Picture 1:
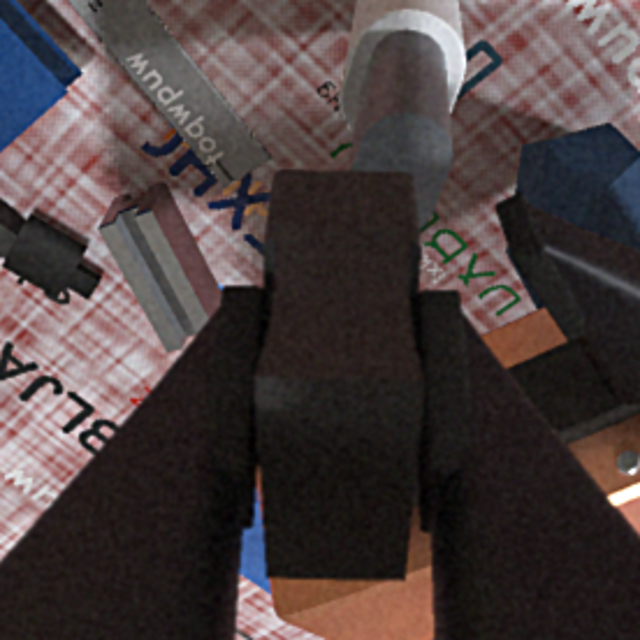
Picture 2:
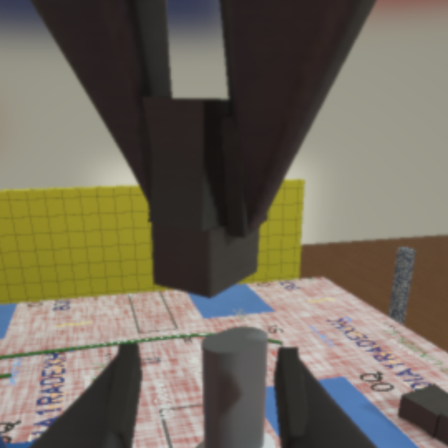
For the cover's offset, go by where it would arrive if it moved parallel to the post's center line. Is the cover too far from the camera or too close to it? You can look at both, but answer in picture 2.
Too far from the camera, by 1.2 mm.
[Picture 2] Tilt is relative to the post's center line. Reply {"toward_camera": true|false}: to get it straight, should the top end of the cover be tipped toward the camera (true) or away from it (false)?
{"toward_camera": false}
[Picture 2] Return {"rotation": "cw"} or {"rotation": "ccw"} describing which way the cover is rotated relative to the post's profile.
{"rotation": "ccw"}
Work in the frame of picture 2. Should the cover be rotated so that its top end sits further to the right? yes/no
no
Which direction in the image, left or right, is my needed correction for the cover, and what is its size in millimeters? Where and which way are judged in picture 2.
Right, 7.8 mm
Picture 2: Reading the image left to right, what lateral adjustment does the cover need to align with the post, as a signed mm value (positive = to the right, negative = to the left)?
+7.8 mm
